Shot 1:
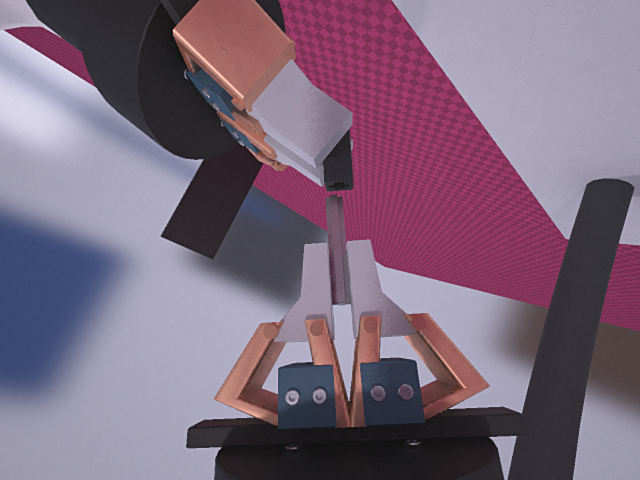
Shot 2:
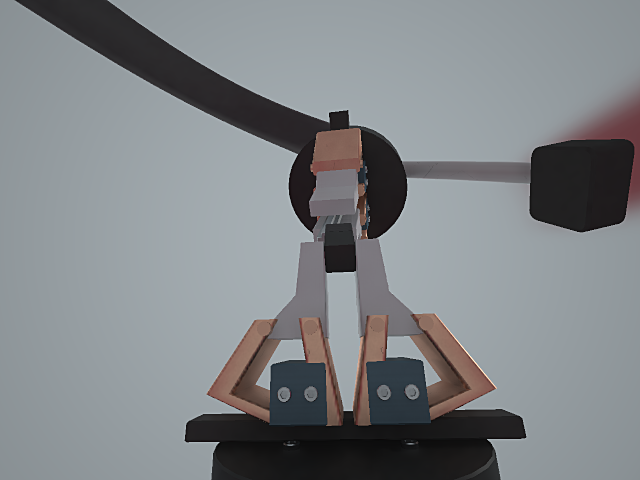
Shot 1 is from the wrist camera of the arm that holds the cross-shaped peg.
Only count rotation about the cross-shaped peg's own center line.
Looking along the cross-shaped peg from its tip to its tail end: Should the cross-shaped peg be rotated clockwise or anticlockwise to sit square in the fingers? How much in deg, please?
0°

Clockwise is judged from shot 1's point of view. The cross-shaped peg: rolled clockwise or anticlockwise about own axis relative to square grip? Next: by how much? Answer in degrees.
0°
